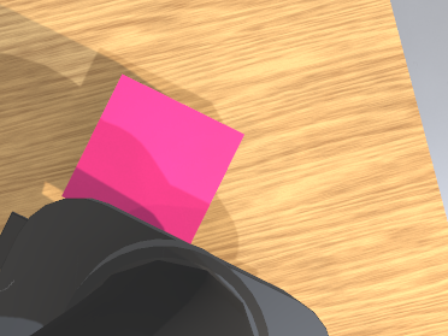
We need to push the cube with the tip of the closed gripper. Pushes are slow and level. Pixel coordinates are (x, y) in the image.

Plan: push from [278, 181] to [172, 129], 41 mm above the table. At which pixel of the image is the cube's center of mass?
[153, 167]

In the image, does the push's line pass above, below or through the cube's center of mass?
Above it

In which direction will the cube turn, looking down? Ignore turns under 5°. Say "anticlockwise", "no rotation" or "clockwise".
anticlockwise
